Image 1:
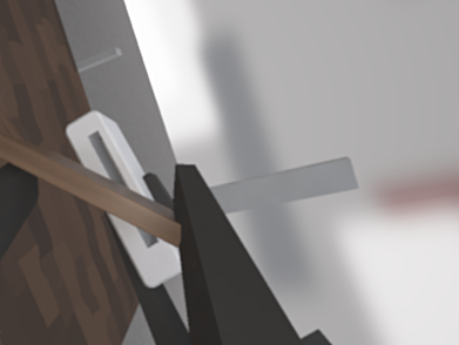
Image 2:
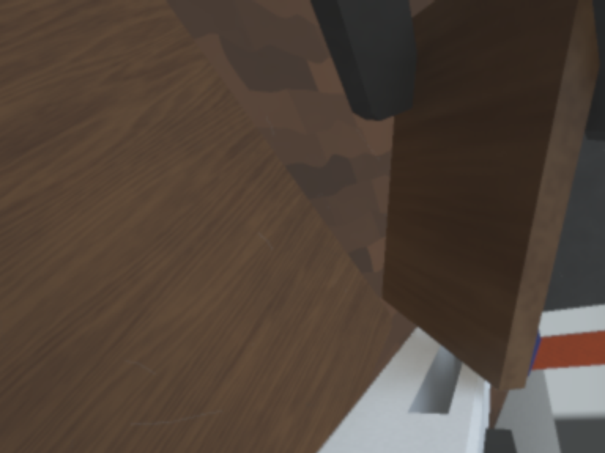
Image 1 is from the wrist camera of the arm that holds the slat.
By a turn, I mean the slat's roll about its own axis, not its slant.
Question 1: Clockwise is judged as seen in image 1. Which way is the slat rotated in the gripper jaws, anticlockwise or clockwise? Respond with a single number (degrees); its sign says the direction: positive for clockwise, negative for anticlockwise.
23.7
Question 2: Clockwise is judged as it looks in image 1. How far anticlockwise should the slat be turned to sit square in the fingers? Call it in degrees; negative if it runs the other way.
23.7
